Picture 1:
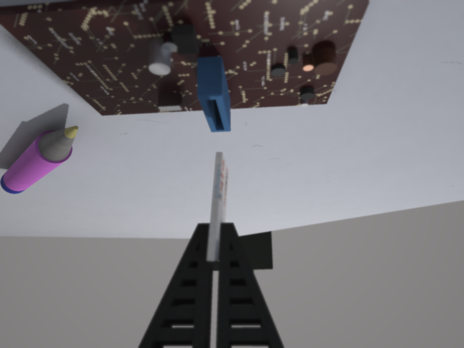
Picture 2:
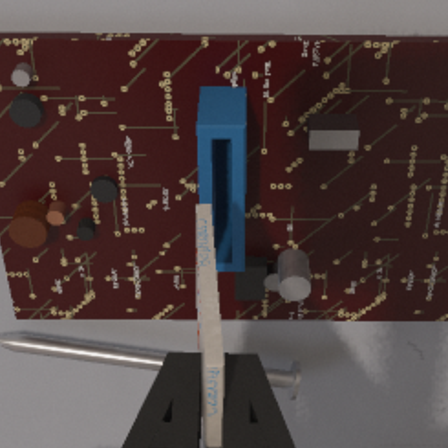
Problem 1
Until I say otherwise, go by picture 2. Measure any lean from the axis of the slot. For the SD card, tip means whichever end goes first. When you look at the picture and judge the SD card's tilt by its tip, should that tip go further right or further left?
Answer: The tip should go further right.
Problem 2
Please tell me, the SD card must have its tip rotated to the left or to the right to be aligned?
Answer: To the right.
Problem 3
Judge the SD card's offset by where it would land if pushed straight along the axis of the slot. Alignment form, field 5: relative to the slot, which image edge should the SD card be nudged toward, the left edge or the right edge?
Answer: Right edge
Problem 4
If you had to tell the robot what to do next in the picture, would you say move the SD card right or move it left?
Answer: I'd say move it right.
